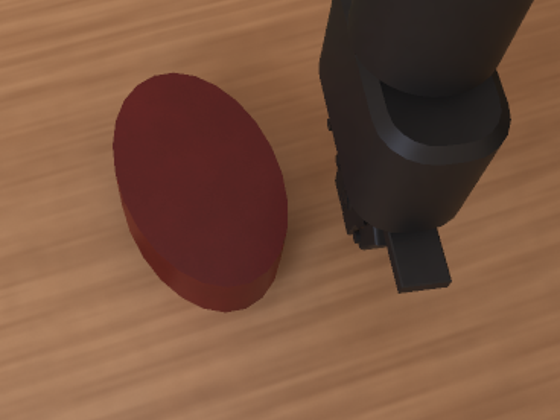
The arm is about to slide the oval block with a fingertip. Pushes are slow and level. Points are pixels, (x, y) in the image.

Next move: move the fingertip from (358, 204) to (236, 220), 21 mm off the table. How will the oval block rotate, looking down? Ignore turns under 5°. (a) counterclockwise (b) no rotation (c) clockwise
c
